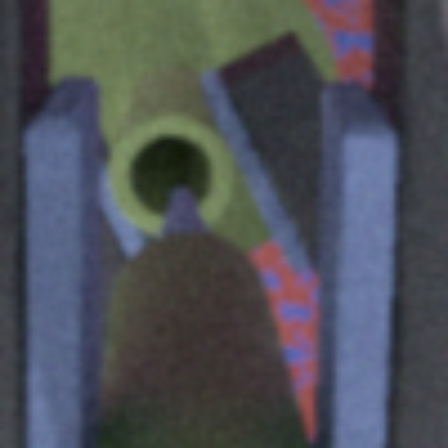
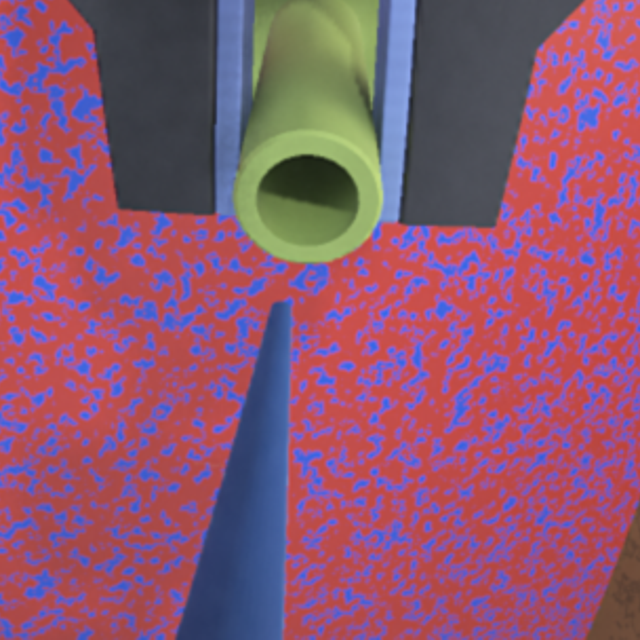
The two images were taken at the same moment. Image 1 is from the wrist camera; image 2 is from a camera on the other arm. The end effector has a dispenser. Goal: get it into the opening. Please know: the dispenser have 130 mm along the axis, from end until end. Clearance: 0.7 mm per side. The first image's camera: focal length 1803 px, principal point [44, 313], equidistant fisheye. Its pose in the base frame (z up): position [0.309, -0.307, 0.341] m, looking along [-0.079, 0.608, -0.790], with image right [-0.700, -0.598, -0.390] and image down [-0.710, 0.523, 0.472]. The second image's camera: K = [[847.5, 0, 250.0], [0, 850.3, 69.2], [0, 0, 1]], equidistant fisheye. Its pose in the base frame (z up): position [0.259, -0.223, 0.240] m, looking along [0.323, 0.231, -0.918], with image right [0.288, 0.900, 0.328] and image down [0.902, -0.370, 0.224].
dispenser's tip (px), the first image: [181, 195]
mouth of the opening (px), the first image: [171, 176]
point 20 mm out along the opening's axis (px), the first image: [168, 211]
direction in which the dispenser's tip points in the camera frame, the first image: [0.06, -0.22, 0.97]
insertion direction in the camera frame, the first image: [0.08, -0.24, 0.97]
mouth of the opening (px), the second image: [307, 201]
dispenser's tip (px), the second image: [281, 309]
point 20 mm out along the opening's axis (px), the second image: [300, 336]
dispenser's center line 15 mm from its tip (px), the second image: [258, 458]
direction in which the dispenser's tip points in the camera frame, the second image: [0.11, -0.33, 0.94]
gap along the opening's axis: 16.4 mm
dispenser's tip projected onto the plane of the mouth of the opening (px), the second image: [290, 204]
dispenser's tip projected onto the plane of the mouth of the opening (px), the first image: [182, 167]

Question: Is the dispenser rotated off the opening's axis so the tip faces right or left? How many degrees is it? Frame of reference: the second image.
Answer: 2° right

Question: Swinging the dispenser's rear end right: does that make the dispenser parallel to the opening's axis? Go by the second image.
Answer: yes

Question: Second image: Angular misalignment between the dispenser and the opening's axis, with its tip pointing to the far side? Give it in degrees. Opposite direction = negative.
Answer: -1

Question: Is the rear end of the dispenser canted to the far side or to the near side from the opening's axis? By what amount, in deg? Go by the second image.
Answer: 1° to the far side

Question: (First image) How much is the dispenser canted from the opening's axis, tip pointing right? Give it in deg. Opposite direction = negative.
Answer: -1
